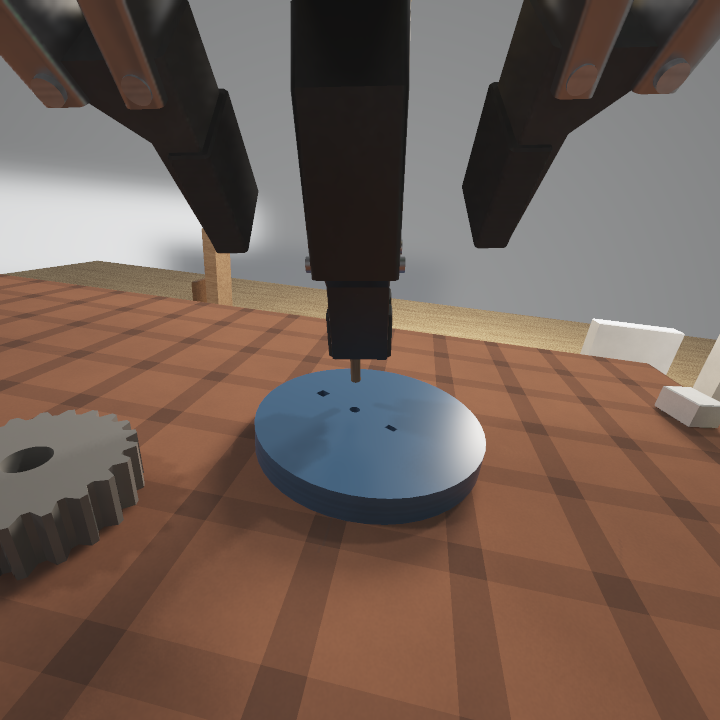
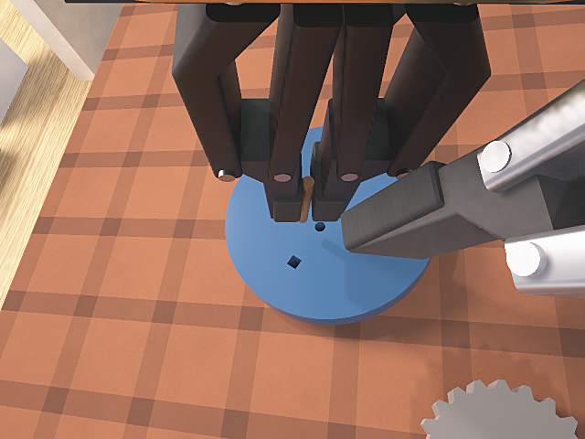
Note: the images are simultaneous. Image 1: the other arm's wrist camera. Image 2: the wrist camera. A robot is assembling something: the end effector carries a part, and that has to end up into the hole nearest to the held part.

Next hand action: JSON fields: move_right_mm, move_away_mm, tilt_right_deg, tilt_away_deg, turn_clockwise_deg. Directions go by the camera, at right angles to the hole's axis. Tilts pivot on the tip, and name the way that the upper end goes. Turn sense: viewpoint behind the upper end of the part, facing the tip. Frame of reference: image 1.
{"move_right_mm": 0.8, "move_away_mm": -5.7, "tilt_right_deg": 6, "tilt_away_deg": 13, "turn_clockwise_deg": 0}
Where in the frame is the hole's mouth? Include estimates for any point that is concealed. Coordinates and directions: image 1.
[354, 409]
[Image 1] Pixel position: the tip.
[355, 379]
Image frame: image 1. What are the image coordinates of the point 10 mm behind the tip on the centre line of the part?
[355, 360]
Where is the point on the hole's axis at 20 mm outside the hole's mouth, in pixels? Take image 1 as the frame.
[359, 366]
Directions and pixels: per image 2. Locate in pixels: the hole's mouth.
[320, 226]
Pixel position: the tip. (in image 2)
[302, 218]
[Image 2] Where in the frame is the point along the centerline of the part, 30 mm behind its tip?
[307, 187]
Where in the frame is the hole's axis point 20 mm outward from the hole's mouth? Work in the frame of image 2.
[312, 205]
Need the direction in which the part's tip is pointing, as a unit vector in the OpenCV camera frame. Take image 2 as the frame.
[-0.02, 0.37, 0.93]
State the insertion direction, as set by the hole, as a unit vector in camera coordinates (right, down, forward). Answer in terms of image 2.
[0.21, 0.45, 0.87]
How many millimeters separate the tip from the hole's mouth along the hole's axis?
11 mm
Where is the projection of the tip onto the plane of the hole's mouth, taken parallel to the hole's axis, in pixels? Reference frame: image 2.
[306, 229]
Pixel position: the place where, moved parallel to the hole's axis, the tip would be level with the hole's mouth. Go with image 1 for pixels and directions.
[353, 402]
